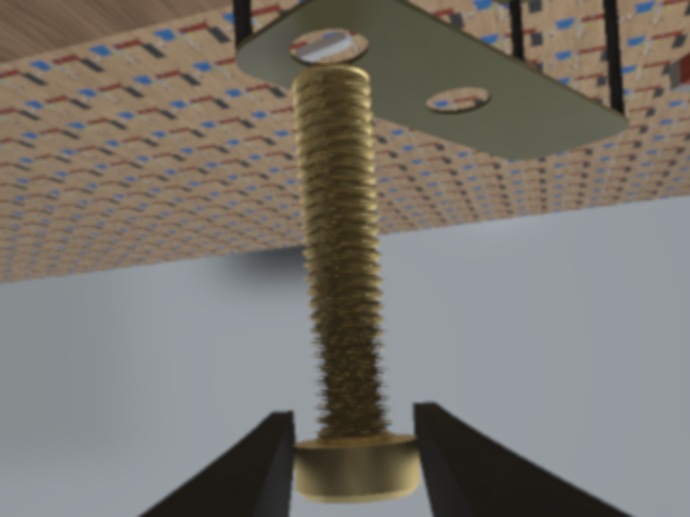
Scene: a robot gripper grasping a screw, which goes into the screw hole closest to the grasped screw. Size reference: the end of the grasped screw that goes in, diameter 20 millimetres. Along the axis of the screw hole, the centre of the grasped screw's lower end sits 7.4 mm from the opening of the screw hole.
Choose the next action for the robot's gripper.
It's lined up and straight, so push it straight in.
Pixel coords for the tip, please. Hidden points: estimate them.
(330, 79)
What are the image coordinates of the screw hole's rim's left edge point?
(288, 53)
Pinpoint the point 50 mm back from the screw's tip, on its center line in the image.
(344, 277)
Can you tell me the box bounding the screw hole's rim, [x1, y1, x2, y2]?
[288, 29, 368, 68]
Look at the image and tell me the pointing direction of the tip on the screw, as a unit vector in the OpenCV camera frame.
[-0.07, -1.00, 0.02]
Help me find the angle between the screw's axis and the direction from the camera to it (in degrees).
66 degrees
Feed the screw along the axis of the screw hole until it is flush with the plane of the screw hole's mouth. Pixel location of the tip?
(329, 50)
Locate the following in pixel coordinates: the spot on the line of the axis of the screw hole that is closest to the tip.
(330, 79)
